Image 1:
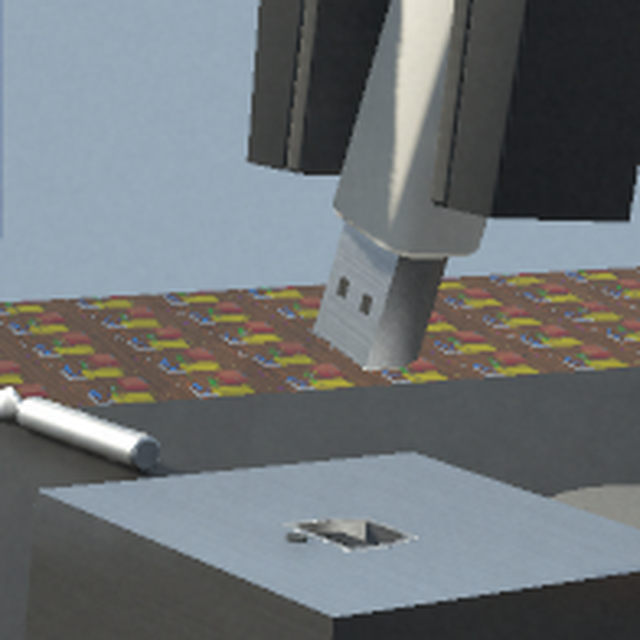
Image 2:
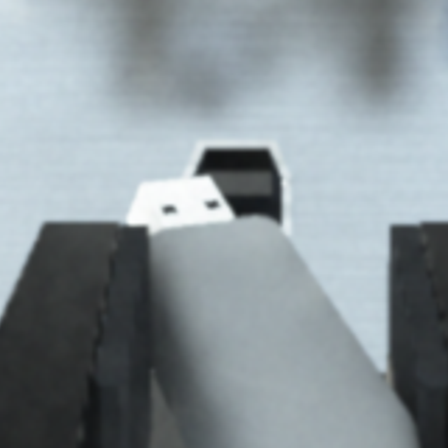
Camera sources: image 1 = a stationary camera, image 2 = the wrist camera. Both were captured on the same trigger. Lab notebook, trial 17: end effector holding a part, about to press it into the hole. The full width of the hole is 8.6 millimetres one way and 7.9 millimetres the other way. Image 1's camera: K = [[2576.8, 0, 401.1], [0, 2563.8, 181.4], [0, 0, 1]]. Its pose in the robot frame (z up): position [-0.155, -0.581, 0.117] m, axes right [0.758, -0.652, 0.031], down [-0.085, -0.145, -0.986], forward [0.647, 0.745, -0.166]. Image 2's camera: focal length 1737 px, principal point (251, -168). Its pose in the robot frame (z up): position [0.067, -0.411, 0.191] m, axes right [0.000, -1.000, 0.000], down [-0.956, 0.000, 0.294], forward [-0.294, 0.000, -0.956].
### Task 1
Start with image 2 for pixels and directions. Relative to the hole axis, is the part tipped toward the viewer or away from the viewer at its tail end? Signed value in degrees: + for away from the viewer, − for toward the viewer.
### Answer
-1
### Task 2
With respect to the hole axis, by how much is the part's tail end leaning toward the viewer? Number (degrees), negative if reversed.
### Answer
1
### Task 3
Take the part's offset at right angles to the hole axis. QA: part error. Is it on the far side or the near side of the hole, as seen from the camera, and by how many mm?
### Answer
Near side, 3.7 mm
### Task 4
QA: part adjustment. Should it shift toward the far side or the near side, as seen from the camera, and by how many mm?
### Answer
Far side, 3.7 mm
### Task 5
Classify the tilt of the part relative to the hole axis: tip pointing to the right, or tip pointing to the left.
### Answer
left
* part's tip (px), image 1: (368, 350)
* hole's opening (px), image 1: (354, 532)
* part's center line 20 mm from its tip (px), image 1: (427, 151)
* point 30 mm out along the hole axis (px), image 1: (384, 205)
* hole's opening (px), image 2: (237, 187)
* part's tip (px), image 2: (175, 220)
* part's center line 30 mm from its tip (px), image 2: (277, 405)
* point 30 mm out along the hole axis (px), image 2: (233, 353)
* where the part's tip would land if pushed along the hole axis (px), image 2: (182, 146)
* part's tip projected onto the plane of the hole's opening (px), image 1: (353, 515)
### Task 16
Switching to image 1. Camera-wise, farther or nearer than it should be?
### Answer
Farther
